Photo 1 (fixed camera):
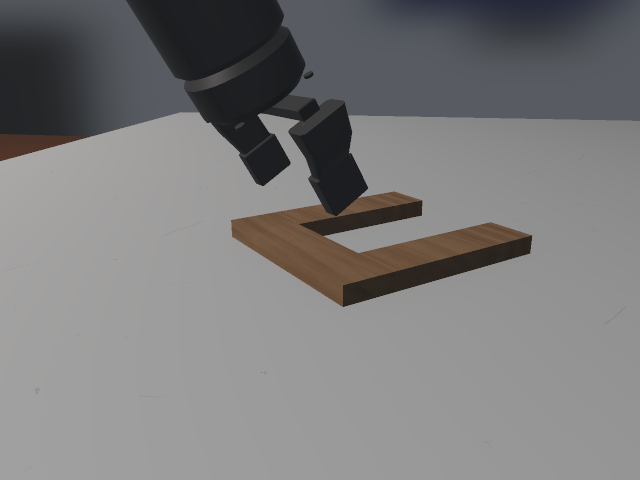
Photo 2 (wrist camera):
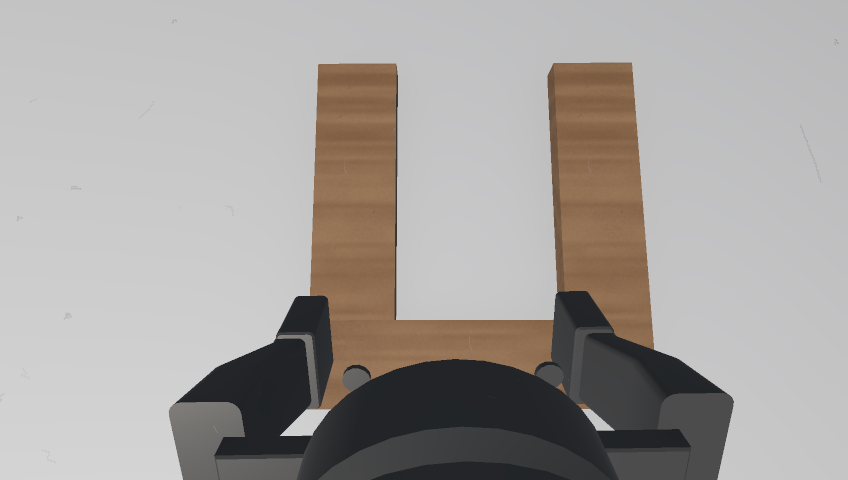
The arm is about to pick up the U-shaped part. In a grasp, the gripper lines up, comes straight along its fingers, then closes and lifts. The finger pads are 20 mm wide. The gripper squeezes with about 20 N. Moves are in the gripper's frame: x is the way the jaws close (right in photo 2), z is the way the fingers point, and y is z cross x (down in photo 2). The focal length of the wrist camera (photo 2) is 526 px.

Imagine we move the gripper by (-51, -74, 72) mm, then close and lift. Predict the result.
A finger hits the U-shaped part on the way in.

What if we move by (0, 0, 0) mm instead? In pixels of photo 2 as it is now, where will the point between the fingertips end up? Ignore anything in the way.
(441, 328)

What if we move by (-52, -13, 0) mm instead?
(254, 289)

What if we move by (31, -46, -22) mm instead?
(585, 188)

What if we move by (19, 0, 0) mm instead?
(506, 327)

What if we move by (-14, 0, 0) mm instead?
(392, 329)

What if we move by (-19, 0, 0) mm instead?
(377, 329)
